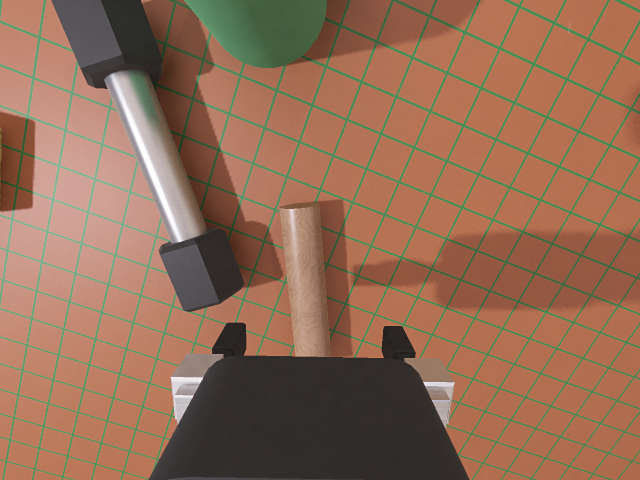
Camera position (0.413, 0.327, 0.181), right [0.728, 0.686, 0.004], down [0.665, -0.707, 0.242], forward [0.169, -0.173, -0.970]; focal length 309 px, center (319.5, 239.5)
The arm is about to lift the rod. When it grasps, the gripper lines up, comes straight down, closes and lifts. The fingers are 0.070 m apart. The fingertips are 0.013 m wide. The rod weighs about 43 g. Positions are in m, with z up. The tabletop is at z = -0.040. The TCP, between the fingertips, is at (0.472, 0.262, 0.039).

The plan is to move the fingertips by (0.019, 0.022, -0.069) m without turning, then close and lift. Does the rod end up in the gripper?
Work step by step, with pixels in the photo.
Open fingertips: (307, 281) and (403, 283)
Their height above the table: 0.010 m
Way in: a finger hits the rod at (305, 280).
Answer: No
